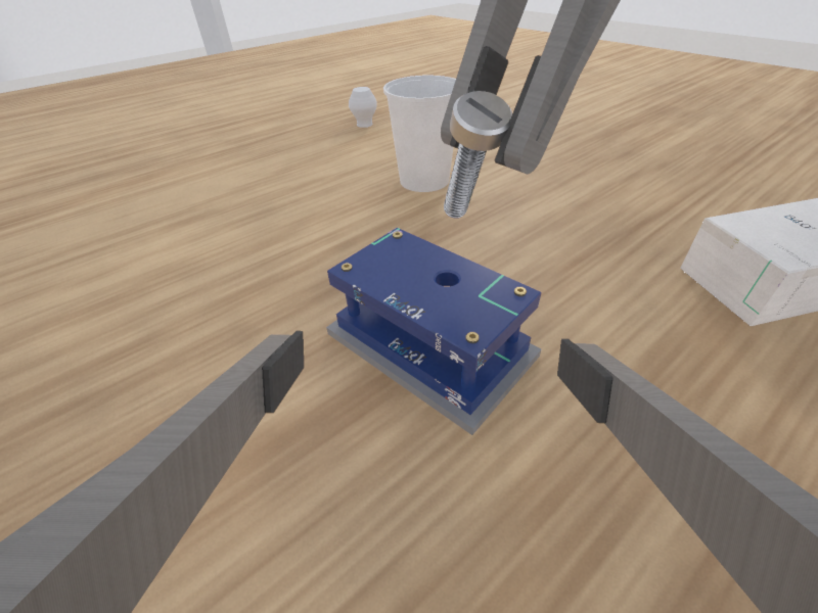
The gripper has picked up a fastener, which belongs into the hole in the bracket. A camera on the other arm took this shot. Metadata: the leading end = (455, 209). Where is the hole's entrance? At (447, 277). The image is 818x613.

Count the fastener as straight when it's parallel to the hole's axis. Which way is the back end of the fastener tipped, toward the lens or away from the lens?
Toward the lens
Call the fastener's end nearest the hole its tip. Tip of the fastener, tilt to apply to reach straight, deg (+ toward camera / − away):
22.4°
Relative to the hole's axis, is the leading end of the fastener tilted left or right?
Left
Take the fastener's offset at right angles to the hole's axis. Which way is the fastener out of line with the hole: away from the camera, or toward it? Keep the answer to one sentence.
It is out of line away from the camera.
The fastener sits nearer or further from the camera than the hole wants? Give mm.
Further, 2.3 mm.
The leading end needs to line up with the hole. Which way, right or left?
Left
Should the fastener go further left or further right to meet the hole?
left
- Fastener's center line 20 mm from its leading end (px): (467, 165)
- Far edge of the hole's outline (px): (447, 270)
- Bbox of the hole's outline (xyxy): [435, 270, 458, 285]
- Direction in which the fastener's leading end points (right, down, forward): [-0.09, 0.42, 0.90]
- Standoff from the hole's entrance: 27.3 mm
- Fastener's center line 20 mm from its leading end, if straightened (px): (457, 149)
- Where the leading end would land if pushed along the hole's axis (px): (452, 274)
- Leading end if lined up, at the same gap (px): (449, 212)
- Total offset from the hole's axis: 2.9 mm
